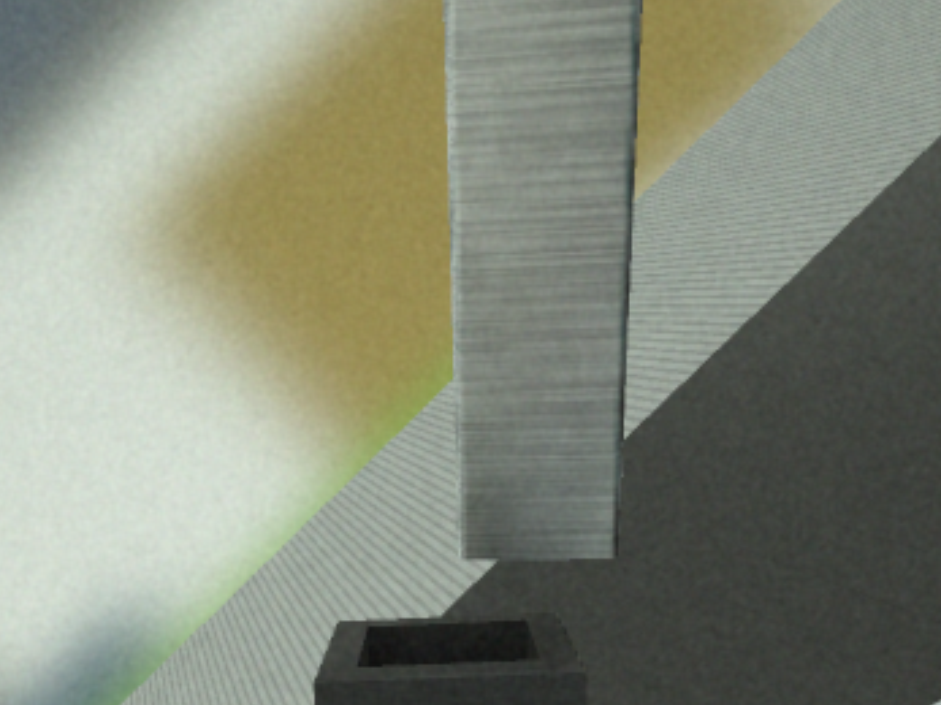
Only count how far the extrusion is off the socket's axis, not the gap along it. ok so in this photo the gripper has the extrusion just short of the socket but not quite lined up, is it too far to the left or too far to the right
too far to the right
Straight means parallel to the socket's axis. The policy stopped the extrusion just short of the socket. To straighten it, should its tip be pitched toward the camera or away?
Its tip should be pitched toward the camera.
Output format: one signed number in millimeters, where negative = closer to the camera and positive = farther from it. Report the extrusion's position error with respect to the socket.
16.8
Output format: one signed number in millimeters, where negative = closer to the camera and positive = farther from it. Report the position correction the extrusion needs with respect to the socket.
-16.8
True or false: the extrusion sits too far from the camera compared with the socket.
True
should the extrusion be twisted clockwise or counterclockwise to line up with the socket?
counterclockwise
